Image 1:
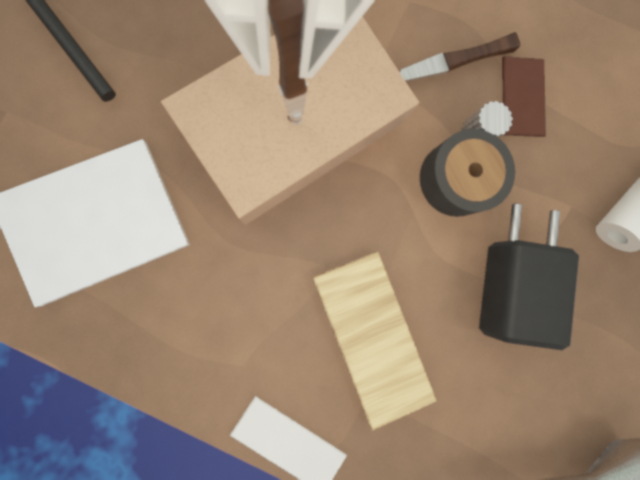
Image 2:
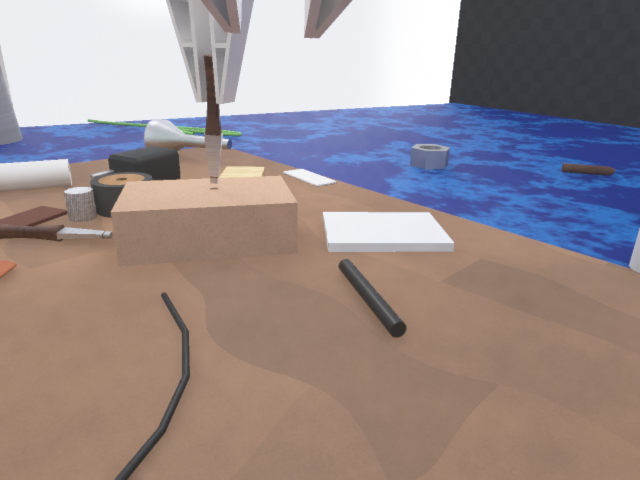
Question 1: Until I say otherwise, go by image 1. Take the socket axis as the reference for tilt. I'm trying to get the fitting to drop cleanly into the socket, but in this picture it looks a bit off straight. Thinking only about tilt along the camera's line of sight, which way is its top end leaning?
Away from the camera
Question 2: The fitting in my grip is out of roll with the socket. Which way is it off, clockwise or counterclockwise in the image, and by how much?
Clockwise, by 12°.
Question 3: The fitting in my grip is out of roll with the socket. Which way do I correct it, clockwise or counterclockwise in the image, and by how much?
Counterclockwise, by 12°.
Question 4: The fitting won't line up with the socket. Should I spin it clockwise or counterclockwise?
Spin it 12° counterclockwise.
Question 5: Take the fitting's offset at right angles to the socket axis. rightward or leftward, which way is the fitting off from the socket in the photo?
rightward
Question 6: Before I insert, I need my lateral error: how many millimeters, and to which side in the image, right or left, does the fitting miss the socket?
2 mm, right
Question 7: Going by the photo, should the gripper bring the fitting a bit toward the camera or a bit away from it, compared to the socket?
A bit away from the camera, 2 mm.
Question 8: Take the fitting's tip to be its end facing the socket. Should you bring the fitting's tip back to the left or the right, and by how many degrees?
The left, 5°
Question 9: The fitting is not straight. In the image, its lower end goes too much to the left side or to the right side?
right
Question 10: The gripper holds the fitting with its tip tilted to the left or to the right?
The tip is tilted to the right.
